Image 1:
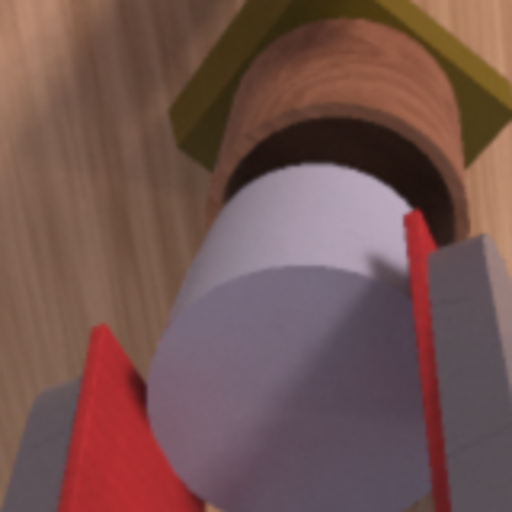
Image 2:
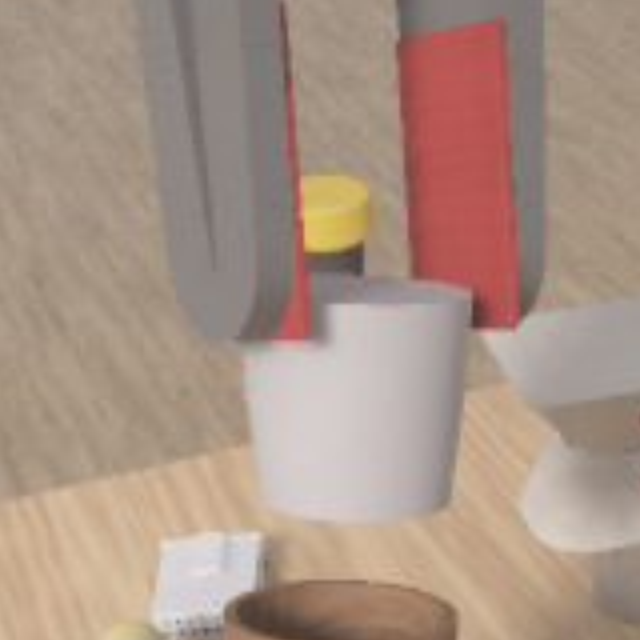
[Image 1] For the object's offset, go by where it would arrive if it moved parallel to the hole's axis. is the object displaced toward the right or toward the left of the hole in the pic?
toward the left
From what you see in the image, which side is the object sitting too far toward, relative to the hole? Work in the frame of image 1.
The left
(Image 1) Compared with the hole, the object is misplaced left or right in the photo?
Left
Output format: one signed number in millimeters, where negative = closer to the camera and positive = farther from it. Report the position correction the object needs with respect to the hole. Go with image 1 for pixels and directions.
2.9
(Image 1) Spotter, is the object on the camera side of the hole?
Yes
